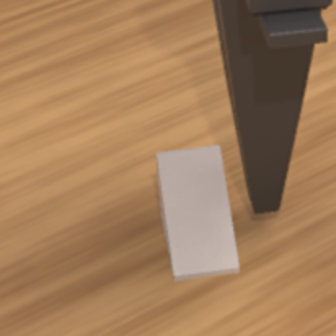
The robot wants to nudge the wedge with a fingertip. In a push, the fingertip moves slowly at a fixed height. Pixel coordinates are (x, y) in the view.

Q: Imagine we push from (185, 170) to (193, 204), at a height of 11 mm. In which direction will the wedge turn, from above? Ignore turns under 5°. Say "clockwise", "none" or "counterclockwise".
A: none
